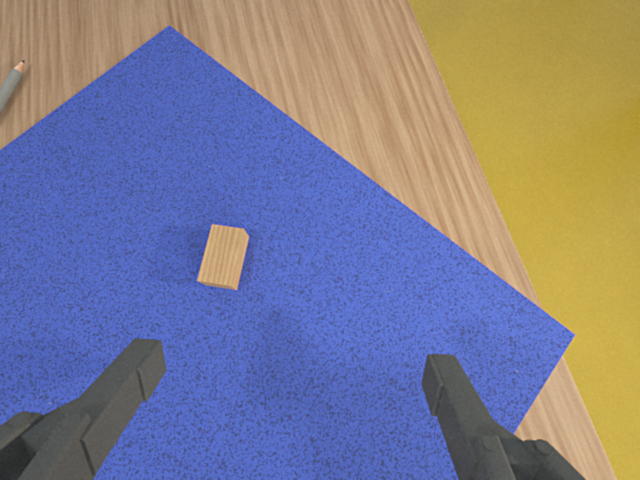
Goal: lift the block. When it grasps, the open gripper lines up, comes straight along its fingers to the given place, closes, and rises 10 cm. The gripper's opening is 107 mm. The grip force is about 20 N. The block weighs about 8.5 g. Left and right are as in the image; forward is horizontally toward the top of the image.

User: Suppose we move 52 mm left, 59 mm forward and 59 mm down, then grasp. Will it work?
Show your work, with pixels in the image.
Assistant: Open fingertips: [137, 253] and [304, 261]
Their height above the table: 20 mm
Way in: clear.
The fingers overlap it by 2 mm from their tips.
Width at the pads: 21 mm
Once gripped, the pads press on it about 5° from head-on.
Weight: about 8.5 g
Center of mass: [224, 257]
The pads can hold that.
Answer: Yes.
